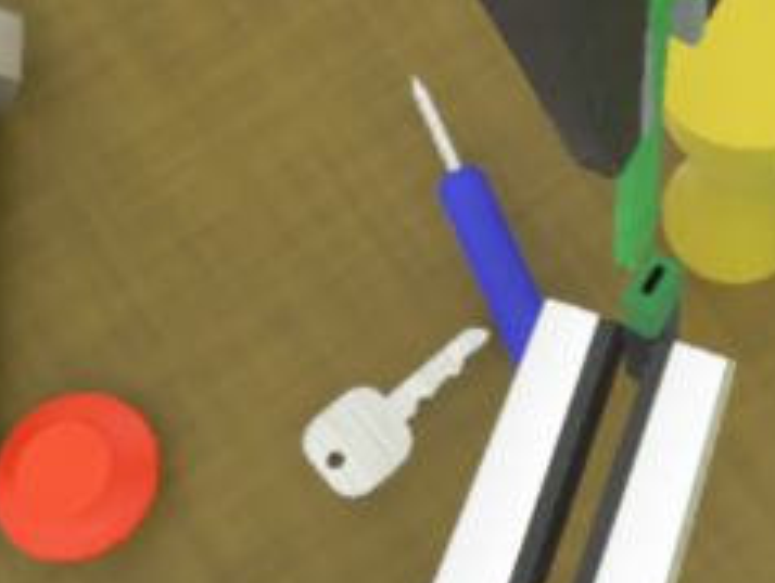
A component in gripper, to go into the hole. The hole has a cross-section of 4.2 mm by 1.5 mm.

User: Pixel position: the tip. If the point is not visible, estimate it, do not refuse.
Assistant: [634, 265]
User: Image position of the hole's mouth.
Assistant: [653, 279]
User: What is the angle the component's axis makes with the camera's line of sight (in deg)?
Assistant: 20
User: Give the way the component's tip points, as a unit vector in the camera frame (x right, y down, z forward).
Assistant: [-0.06, 0.46, 0.88]
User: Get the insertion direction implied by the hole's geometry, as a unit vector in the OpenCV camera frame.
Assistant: [-0.04, 0.43, 0.90]
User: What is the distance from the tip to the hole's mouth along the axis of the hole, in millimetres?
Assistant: 5.7
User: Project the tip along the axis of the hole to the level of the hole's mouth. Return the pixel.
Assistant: [634, 279]
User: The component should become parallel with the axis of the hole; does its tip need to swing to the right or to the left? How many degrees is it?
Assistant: 1° right
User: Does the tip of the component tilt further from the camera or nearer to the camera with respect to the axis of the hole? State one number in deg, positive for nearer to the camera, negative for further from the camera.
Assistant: 2
